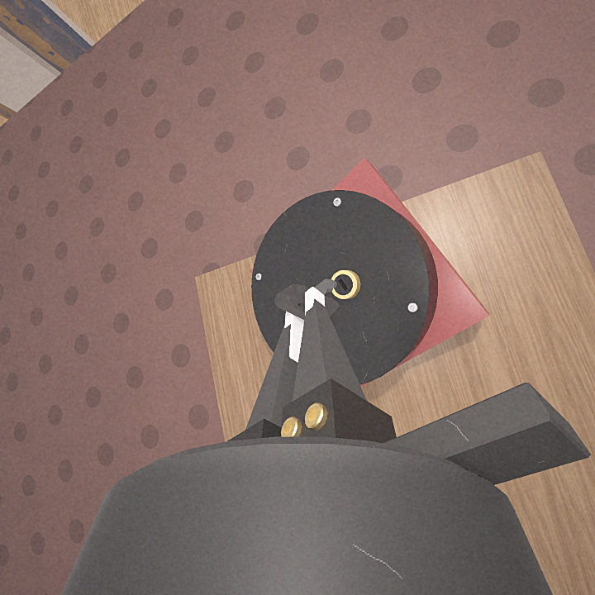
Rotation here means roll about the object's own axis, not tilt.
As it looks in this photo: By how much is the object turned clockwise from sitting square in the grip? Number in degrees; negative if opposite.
-29
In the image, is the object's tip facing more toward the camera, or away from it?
away
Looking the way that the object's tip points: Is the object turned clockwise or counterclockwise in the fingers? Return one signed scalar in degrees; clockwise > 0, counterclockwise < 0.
-29
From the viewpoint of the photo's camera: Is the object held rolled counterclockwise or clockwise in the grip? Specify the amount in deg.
counterclockwise, 29 degrees
